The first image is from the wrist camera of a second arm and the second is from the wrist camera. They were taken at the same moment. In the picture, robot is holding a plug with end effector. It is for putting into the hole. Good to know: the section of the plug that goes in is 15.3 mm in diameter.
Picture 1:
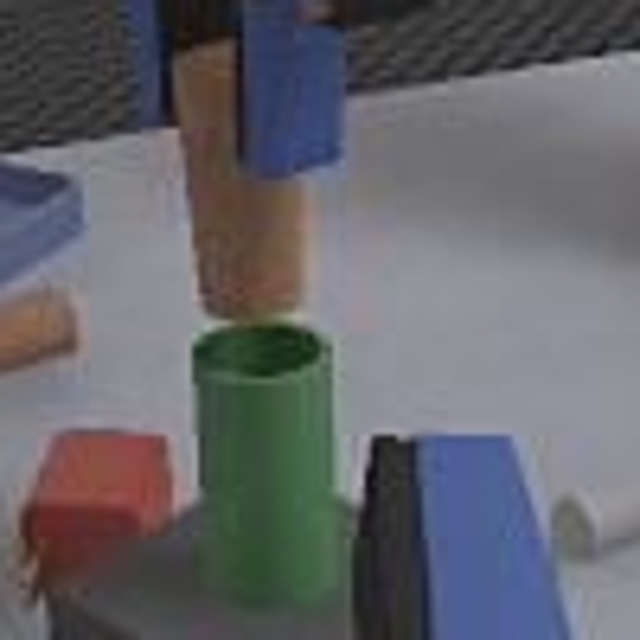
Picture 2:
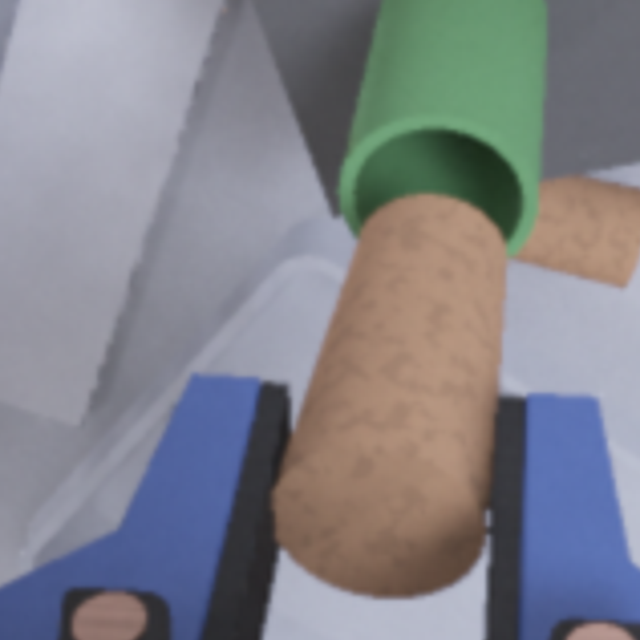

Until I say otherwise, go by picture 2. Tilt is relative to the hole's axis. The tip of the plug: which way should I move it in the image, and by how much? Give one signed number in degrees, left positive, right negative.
2°
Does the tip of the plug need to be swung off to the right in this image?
No.
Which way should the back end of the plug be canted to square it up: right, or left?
It should be canted right.
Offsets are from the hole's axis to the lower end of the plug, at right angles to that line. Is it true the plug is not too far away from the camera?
No
